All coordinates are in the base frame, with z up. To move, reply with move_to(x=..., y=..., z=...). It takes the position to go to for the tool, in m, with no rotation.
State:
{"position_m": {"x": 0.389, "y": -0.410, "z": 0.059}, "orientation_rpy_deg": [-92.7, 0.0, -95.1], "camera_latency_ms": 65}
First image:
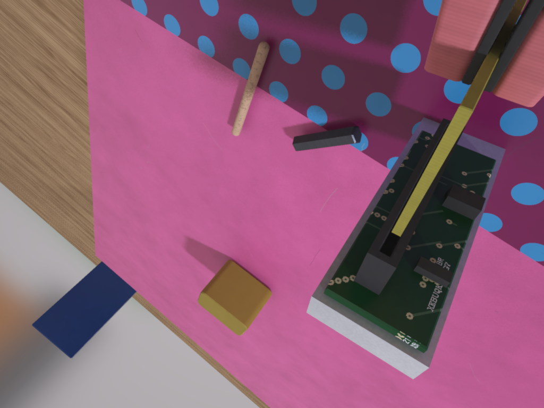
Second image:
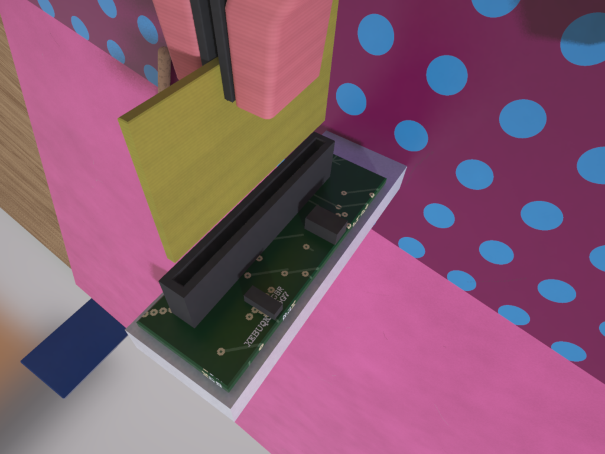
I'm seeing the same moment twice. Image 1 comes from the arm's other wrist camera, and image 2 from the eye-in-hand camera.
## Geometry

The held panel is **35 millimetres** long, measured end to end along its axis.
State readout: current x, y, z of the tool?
{"x": 0.389, "y": -0.410, "z": 0.059}
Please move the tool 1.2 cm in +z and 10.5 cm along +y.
move_to(x=0.389, y=-0.305, z=0.071)
